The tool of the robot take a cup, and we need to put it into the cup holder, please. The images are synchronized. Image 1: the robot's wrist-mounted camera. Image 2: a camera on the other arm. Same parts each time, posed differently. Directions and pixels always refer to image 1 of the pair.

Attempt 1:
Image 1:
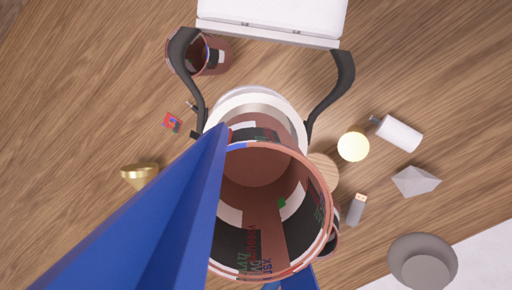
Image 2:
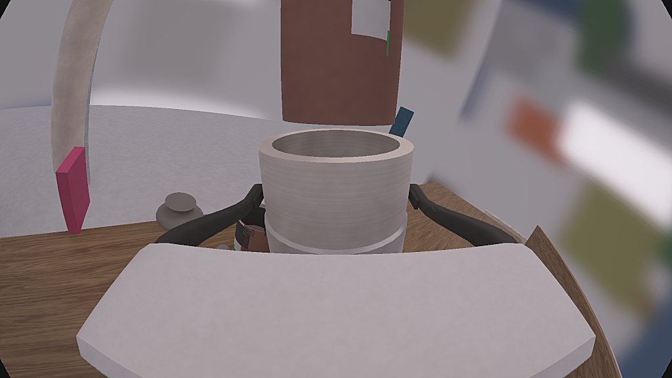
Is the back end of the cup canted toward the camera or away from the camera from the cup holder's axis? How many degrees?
away, 1°

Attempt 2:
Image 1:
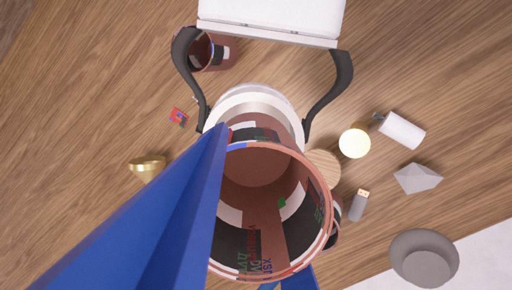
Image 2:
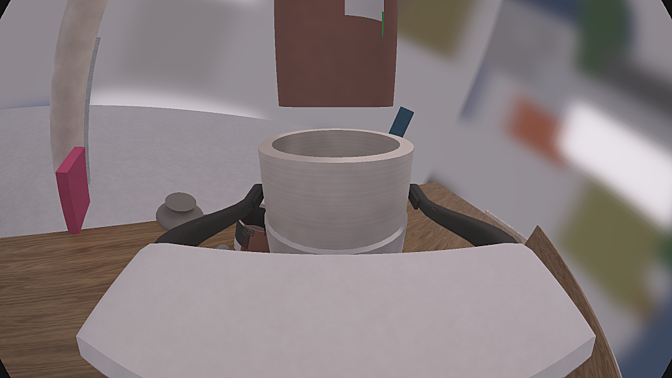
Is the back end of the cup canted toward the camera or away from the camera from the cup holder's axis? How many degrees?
0°

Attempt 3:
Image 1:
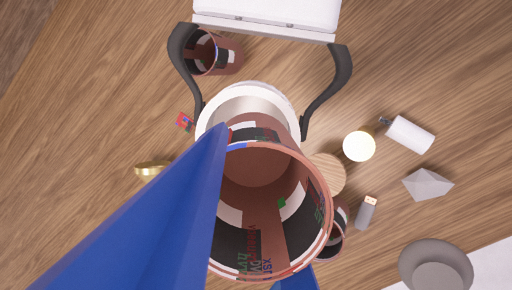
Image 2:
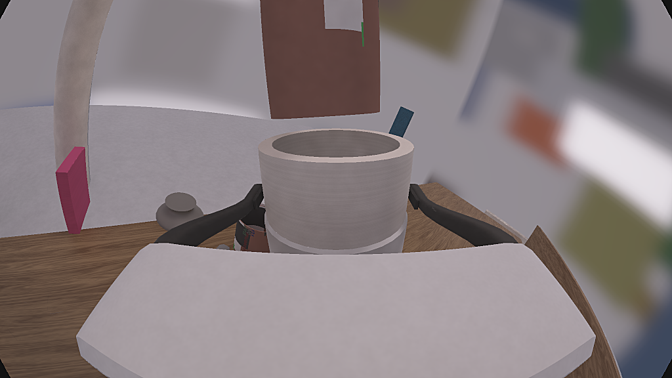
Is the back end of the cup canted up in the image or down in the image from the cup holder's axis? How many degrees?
down, 2°

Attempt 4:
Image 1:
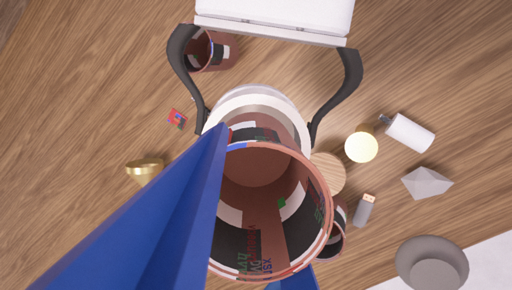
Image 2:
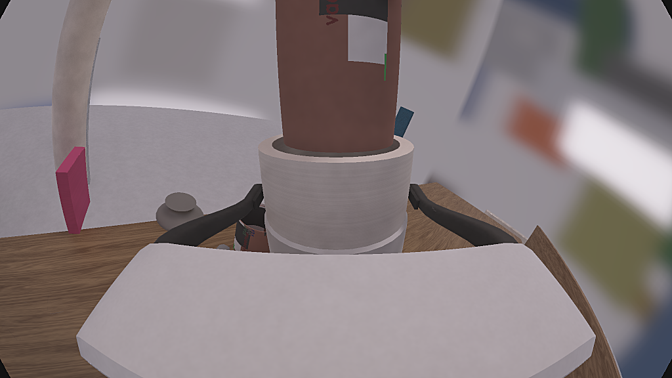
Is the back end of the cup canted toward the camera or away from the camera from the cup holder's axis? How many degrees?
0°

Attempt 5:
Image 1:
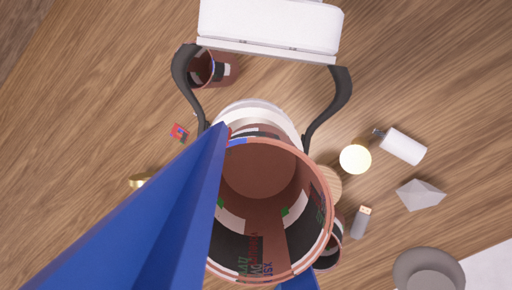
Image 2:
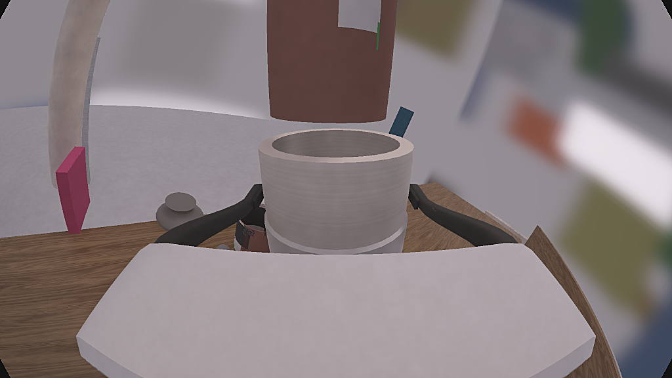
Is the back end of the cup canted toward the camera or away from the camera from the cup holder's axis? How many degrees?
toward, 3°
